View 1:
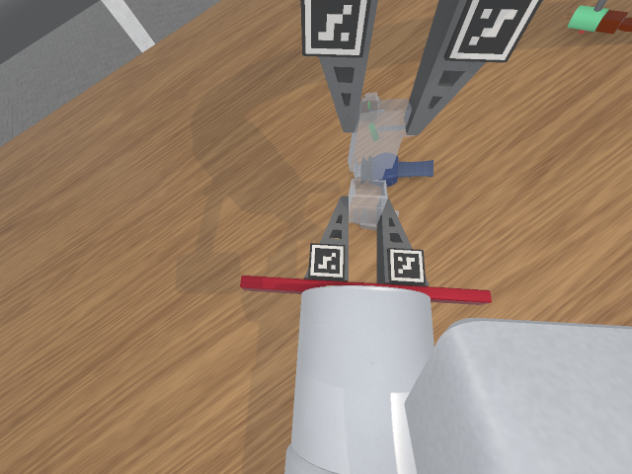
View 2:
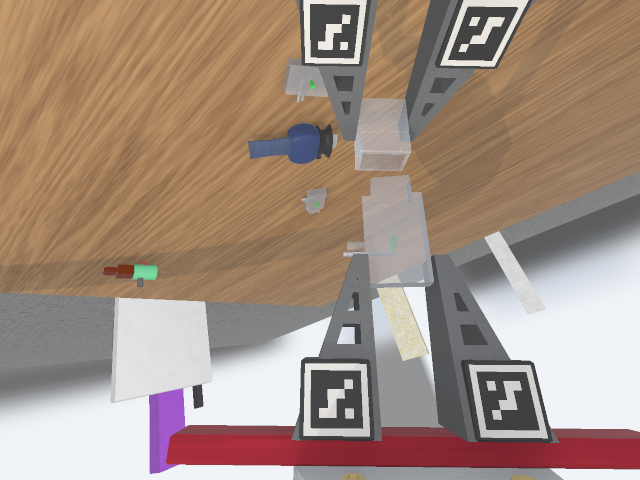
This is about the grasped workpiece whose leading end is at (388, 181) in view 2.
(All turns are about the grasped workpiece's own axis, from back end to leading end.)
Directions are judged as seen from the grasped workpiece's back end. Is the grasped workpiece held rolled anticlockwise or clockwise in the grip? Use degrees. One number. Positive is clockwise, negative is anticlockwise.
-10
